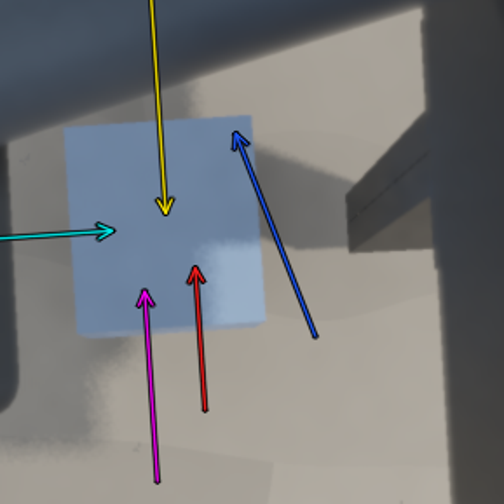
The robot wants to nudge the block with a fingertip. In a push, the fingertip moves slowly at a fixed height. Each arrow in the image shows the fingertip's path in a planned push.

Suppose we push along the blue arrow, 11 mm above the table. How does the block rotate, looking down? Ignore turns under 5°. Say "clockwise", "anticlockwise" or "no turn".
anticlockwise
